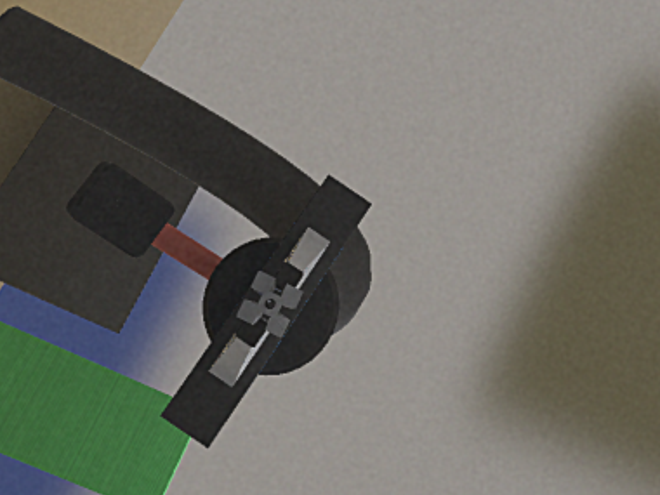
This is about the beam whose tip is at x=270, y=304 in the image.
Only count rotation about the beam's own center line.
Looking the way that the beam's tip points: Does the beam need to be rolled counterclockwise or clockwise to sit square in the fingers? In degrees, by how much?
counterclockwise, 9°

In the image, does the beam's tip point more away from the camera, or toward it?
toward

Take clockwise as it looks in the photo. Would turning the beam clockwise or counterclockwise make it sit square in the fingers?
clockwise

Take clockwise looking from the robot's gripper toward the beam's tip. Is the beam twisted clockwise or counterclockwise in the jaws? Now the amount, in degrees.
clockwise, 9°

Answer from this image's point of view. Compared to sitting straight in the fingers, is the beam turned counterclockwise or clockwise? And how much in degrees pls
counterclockwise, 9°
